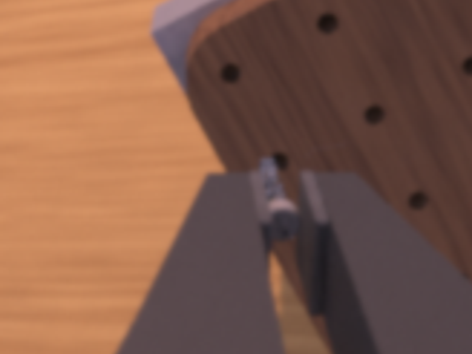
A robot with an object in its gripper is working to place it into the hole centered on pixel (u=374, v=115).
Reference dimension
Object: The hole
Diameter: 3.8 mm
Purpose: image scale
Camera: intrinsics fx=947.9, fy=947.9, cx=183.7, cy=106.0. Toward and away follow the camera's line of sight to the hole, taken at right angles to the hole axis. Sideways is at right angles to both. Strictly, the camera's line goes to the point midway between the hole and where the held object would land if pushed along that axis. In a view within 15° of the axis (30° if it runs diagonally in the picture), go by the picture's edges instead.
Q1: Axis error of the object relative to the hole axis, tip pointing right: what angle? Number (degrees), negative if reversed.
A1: 0
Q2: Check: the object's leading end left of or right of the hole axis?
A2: Left
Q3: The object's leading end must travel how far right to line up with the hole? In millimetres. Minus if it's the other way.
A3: 20.0
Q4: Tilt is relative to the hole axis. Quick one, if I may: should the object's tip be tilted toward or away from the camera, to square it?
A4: Away
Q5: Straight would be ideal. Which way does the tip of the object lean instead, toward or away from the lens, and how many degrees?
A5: Toward the lens, 3°
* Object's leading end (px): (267, 165)
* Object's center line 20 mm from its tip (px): (280, 221)
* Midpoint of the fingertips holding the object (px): (278, 214)
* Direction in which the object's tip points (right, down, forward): [-0.02, -0.35, 0.94]
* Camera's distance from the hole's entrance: 17.0 cm
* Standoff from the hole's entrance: 11.2 mm
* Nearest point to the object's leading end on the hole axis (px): (386, 136)
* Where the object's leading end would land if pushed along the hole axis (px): (262, 142)
